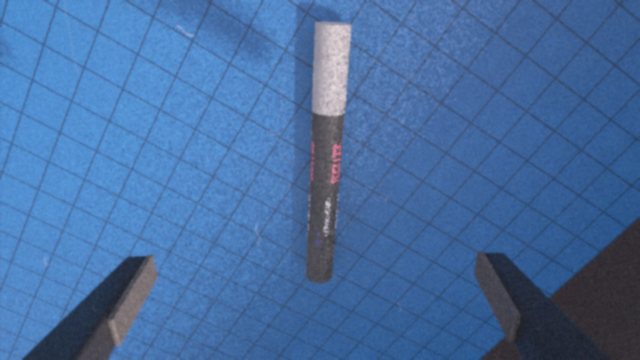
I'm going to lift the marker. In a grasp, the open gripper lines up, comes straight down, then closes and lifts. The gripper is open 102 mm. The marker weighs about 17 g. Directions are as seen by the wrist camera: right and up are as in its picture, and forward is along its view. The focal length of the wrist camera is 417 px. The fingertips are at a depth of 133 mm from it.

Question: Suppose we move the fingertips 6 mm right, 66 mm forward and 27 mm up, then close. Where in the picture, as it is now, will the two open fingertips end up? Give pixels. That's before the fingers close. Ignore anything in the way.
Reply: [222, 181] and [435, 178]

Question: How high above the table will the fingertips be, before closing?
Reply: 26 mm

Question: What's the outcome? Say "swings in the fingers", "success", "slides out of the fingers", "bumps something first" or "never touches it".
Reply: never touches it

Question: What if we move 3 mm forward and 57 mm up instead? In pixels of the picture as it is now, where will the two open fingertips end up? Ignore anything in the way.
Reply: [159, 88] and [471, 84]

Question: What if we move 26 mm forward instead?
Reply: [182, 251] and [449, 248]

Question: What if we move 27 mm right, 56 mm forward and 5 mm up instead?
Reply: [264, 229] and [489, 226]

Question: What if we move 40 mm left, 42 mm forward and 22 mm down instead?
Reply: [101, 297] and [343, 295]

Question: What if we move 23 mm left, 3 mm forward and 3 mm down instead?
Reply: [89, 272] and [400, 269]

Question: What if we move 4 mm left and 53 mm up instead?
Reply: [144, 99] and [463, 94]

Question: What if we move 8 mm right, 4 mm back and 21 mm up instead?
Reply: [176, 200] and [506, 196]
